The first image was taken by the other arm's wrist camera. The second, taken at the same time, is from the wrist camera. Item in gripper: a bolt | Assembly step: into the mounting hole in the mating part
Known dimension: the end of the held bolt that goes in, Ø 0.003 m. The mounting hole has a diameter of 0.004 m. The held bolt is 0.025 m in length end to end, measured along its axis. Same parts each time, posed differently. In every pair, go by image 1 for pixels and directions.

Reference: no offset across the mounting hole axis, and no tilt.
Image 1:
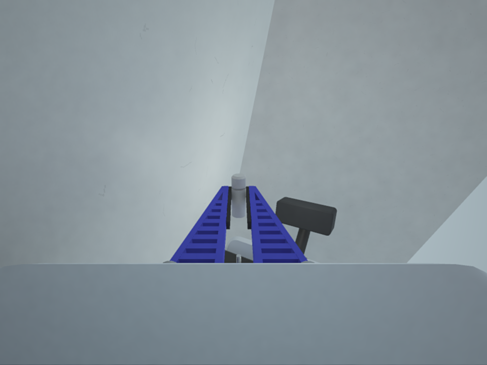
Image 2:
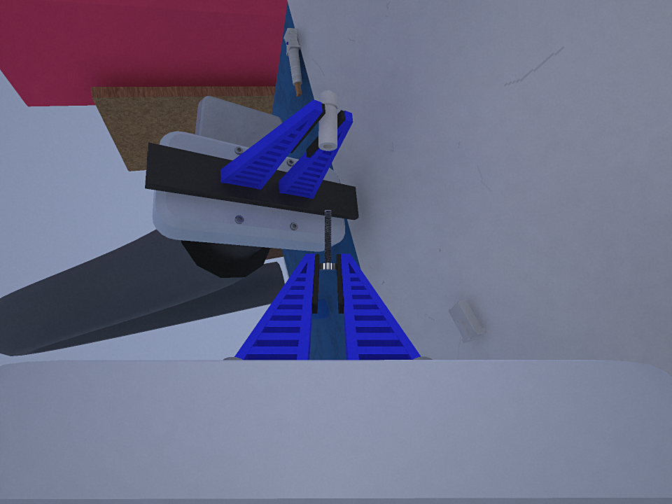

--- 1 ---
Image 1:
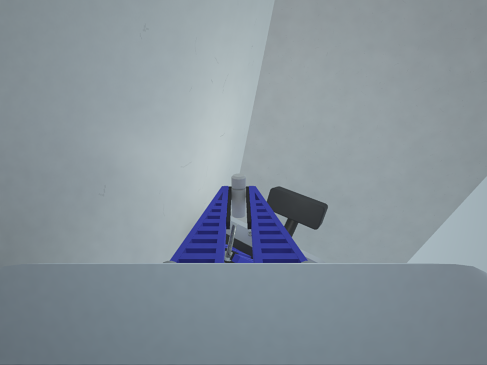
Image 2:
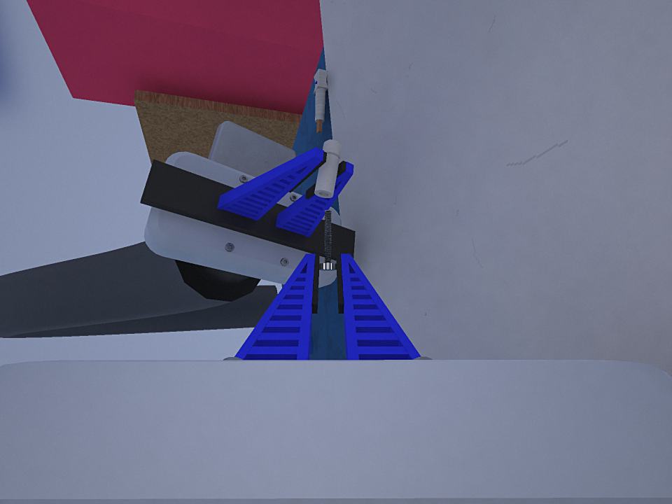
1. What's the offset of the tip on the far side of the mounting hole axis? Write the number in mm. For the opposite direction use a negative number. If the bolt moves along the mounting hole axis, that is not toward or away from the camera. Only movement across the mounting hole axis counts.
2
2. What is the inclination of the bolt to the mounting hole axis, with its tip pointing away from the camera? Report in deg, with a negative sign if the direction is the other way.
-1
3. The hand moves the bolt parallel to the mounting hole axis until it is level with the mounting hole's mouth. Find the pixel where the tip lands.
(234, 213)

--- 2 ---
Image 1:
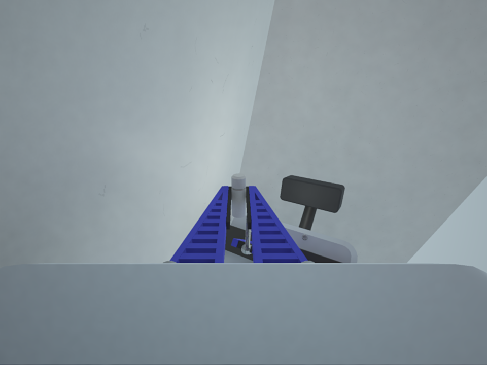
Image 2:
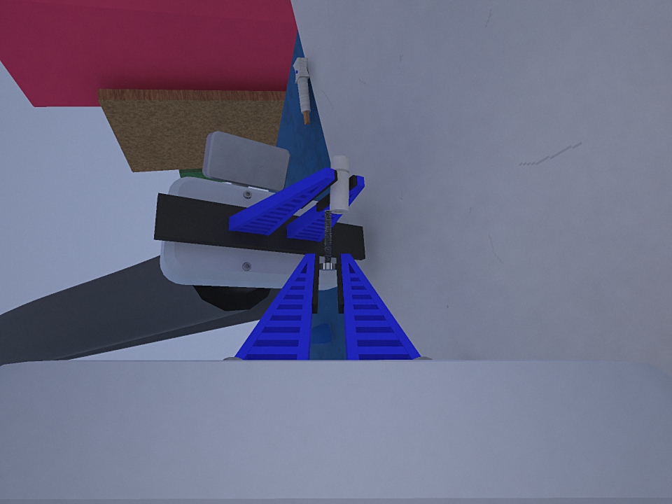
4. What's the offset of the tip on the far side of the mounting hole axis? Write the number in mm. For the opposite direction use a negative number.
1
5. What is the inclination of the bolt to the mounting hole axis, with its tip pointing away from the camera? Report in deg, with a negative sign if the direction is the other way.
-1
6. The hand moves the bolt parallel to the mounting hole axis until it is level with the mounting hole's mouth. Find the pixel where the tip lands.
(248, 214)

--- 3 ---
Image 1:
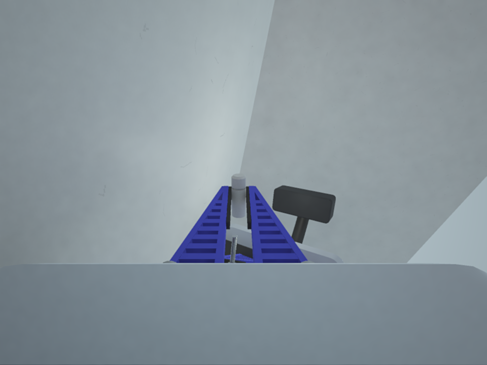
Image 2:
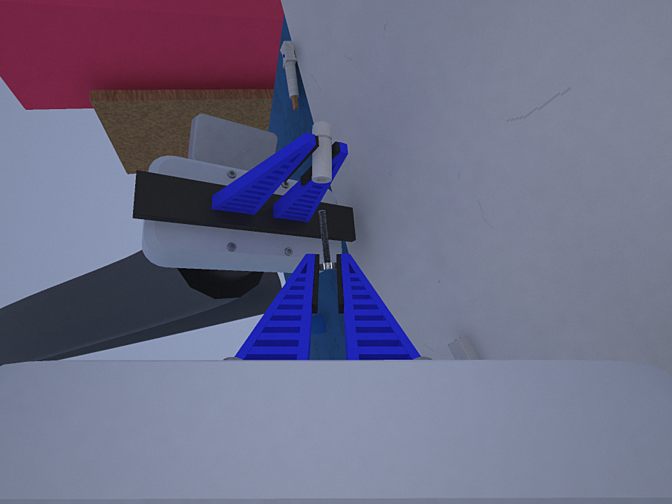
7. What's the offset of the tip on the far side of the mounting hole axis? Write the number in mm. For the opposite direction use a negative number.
-4
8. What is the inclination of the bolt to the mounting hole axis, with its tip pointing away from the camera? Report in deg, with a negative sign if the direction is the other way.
-4
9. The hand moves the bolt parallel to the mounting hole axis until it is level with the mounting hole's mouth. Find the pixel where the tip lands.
(234, 217)

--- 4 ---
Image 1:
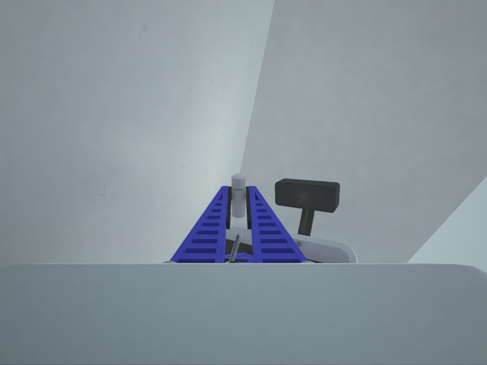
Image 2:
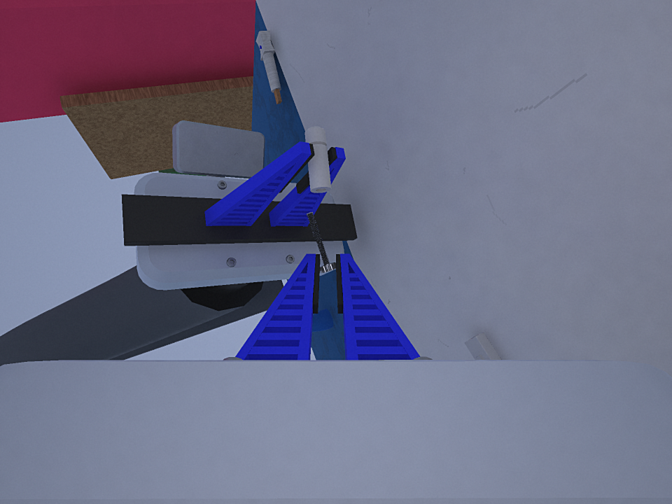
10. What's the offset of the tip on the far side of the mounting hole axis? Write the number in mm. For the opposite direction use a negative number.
-10
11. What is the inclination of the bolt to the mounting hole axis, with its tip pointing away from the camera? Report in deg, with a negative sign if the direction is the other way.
-1
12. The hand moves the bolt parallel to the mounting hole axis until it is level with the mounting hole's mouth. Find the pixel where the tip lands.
(239, 223)
